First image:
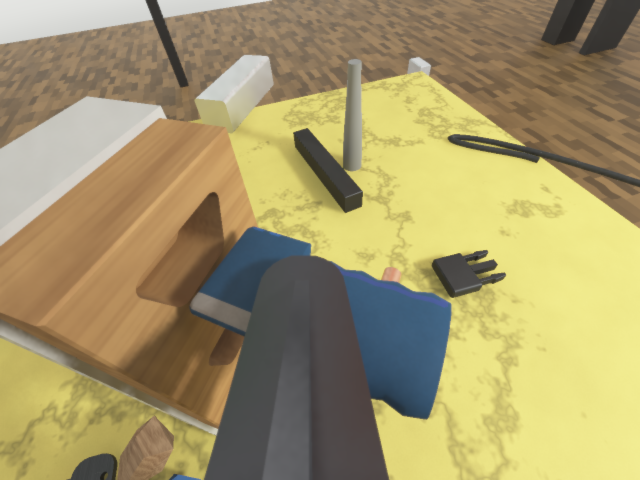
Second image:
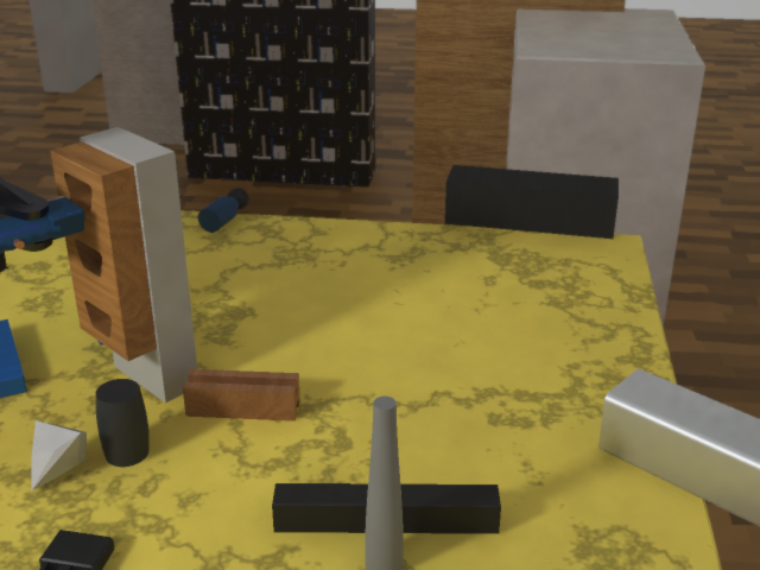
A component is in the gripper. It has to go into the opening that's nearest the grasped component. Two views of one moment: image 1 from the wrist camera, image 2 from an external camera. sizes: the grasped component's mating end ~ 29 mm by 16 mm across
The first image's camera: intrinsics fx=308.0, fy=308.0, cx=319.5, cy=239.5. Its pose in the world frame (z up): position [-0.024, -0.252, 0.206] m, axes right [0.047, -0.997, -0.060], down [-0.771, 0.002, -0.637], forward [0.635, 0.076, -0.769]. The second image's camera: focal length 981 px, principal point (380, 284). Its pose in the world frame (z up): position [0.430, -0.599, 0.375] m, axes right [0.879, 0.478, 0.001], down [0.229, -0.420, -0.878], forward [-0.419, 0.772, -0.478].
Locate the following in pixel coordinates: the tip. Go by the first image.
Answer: (229, 277)
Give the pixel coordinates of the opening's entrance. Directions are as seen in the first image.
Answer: (193, 255)
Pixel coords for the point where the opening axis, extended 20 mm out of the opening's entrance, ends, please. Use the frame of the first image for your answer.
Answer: (265, 274)
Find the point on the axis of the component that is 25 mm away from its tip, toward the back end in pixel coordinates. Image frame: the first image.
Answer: (311, 308)
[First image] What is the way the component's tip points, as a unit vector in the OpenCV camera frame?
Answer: [-0.92, -0.27, 0.29]
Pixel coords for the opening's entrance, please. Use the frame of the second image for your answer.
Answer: (79, 193)
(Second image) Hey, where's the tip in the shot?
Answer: (75, 214)
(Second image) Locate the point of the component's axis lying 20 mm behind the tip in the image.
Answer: (43, 223)
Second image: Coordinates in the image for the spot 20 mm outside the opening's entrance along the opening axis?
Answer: (48, 202)
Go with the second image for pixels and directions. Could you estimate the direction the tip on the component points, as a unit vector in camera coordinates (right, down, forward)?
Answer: [0.76, -0.32, 0.57]
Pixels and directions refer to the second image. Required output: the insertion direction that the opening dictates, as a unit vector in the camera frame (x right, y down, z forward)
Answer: [0.70, -0.34, 0.62]
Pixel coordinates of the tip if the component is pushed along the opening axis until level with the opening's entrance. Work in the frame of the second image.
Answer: (83, 211)
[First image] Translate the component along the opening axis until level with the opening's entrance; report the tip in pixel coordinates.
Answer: (212, 273)
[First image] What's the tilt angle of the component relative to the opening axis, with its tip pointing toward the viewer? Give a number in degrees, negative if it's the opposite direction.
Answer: -1.8
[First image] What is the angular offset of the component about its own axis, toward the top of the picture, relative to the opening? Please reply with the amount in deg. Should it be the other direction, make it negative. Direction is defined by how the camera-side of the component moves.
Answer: 0.5
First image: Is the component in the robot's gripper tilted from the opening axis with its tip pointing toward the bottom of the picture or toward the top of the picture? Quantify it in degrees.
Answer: 4.1° up
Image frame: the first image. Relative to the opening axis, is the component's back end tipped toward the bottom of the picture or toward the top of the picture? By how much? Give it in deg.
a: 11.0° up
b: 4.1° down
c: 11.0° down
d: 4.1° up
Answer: b
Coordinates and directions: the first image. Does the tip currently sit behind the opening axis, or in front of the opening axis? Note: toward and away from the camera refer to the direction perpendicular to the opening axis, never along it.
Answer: Behind
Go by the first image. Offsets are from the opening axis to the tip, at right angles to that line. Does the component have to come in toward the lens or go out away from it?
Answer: in
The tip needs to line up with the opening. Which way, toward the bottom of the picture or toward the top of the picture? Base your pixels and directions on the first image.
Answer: Up
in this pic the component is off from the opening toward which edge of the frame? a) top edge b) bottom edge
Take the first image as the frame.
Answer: b
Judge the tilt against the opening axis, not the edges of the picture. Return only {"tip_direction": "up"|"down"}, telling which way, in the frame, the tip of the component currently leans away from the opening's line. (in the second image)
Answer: {"tip_direction": "down"}
